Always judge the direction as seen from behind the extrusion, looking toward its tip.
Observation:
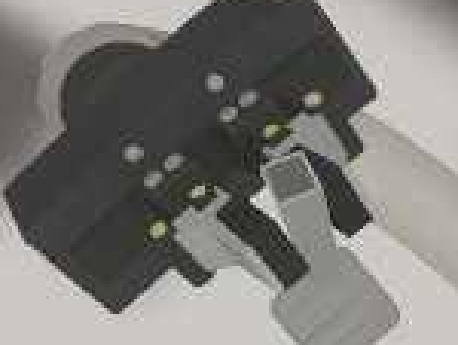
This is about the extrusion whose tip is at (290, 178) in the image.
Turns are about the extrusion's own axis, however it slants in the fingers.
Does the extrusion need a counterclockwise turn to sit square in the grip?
No
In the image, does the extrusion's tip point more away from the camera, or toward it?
Toward
